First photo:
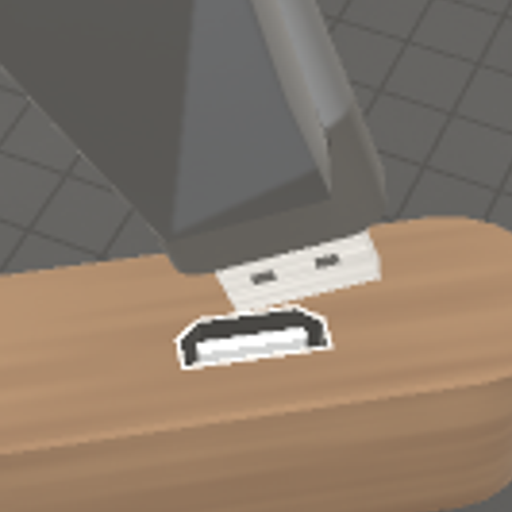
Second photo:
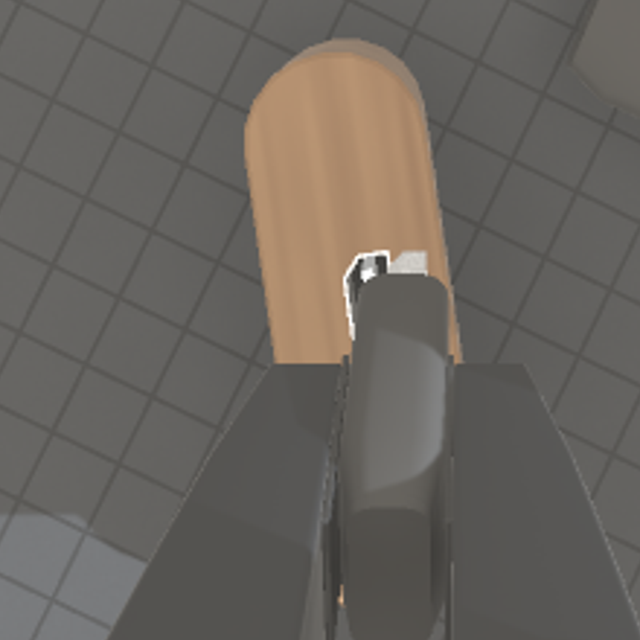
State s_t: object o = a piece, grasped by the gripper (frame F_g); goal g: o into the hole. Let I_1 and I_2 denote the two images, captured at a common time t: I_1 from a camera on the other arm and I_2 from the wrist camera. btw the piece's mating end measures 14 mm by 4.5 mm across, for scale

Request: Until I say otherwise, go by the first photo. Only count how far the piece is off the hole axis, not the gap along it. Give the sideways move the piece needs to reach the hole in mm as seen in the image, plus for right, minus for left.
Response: -5.3 mm
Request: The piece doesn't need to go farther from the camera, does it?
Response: Yes, it does.
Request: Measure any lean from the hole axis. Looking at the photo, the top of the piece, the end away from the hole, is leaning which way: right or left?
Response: left
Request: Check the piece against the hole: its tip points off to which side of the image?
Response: Right
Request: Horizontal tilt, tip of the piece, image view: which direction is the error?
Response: Right
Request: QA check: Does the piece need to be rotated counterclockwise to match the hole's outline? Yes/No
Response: Yes
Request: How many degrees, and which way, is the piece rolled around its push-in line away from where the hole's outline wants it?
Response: 8.4° clockwise.
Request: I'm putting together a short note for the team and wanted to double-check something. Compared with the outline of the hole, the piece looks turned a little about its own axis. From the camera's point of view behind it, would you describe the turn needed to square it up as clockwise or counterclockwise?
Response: Counterclockwise
